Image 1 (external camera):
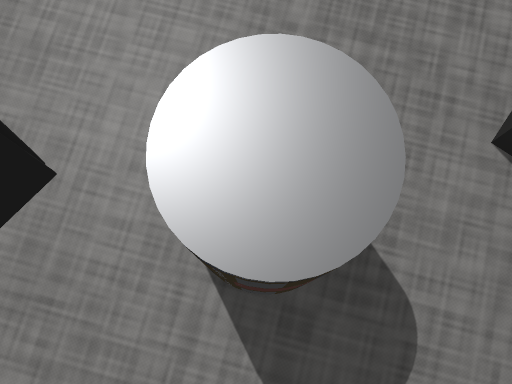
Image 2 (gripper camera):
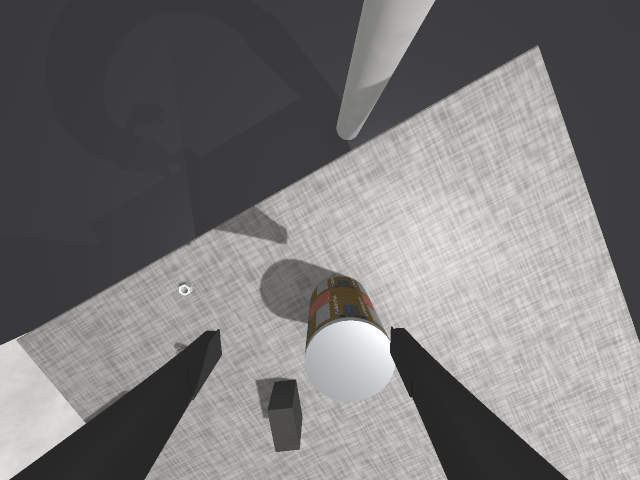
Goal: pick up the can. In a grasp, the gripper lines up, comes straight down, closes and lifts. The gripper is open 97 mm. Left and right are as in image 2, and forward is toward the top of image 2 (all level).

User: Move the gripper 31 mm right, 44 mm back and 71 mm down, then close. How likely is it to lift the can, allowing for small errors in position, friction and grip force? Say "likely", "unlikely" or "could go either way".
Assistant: likely

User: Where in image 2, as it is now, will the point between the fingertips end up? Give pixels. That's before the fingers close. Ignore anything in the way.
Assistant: (345, 338)

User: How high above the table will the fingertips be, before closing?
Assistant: 87 mm
